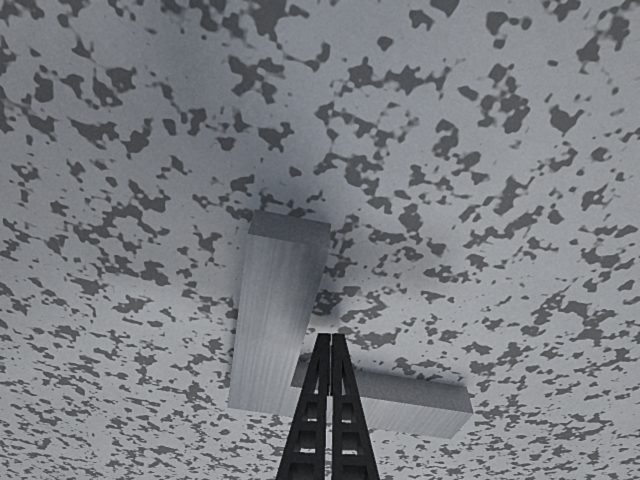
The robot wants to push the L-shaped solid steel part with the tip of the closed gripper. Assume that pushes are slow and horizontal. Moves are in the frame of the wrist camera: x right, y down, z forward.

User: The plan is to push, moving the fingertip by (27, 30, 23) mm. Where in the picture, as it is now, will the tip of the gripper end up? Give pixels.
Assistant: (398, 401)

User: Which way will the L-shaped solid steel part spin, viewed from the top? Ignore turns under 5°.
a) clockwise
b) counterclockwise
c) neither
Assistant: a
